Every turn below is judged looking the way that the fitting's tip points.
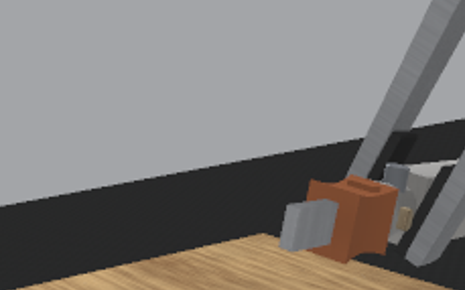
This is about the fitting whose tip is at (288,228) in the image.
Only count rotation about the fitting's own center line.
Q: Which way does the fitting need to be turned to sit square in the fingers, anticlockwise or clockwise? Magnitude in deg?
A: Anticlockwise, 18°

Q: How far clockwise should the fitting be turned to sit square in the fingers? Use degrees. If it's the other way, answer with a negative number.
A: -18

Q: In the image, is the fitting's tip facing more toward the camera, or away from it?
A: Toward
